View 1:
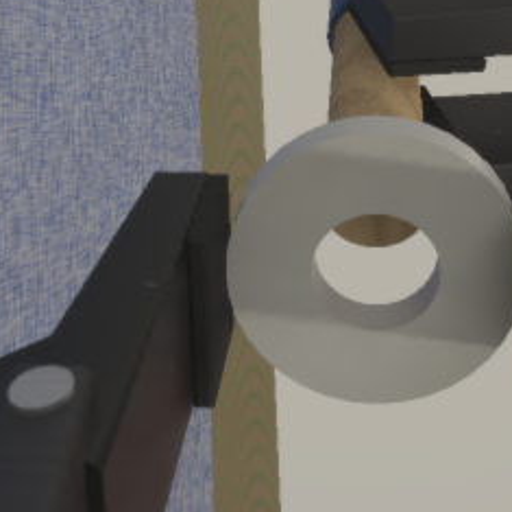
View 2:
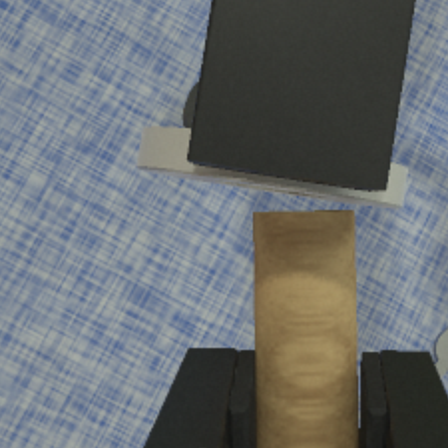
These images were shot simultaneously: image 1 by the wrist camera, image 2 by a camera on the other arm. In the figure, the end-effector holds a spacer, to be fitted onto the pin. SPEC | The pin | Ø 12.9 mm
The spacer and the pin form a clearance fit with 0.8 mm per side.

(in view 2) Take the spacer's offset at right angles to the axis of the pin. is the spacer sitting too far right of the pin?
no
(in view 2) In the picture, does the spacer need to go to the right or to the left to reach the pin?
It needs to go to the right.
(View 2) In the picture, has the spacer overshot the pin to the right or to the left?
It has overshot to the left.
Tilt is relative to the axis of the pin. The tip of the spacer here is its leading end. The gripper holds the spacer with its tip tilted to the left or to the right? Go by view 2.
The tip is tilted to the left.
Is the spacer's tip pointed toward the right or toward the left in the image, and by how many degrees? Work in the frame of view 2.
Toward the left, 9°
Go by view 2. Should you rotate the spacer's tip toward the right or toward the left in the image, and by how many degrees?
Toward the right, 9°
